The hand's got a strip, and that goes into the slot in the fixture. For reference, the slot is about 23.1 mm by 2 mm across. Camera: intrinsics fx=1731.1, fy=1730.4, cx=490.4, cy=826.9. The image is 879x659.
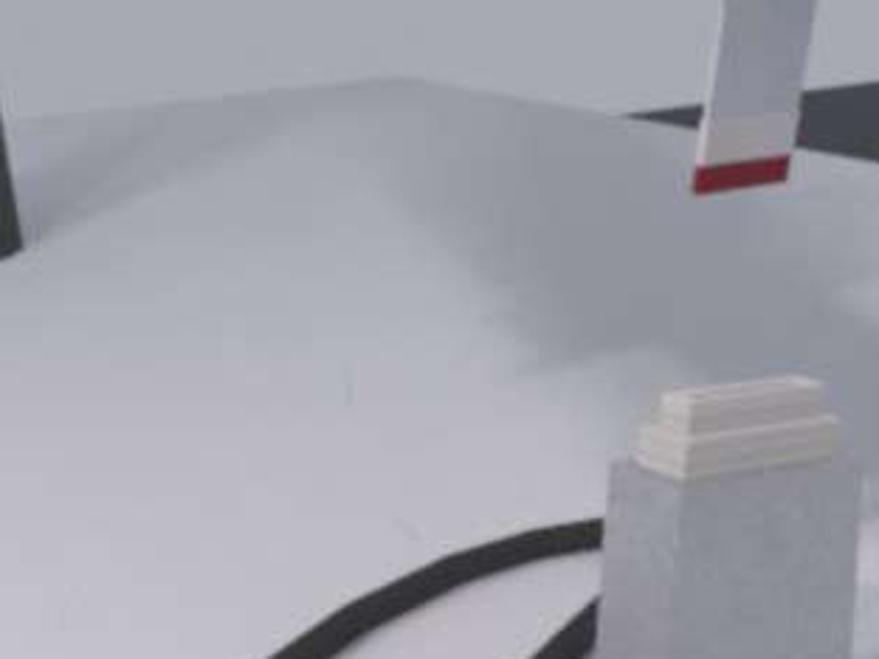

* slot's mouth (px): [745, 388]
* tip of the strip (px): [740, 188]
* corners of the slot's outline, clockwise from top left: [682, 394], [796, 379], [806, 381], [692, 397]
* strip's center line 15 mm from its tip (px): [758, 76]
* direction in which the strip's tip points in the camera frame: [-0.09, 0.85, 0.52]
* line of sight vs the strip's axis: 80°
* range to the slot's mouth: 26.2 cm
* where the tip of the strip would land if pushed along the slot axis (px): [722, 373]
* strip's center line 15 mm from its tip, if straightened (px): [751, 74]
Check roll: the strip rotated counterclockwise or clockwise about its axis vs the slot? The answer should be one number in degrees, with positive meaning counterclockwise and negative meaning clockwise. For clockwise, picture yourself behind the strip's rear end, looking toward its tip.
+11
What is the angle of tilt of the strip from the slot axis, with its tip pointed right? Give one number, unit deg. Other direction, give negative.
-4
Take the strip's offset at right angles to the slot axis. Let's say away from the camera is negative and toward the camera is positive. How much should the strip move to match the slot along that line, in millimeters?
+9 mm
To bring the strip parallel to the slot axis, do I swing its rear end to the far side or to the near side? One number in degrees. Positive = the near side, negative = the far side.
-5
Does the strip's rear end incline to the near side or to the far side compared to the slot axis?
near side
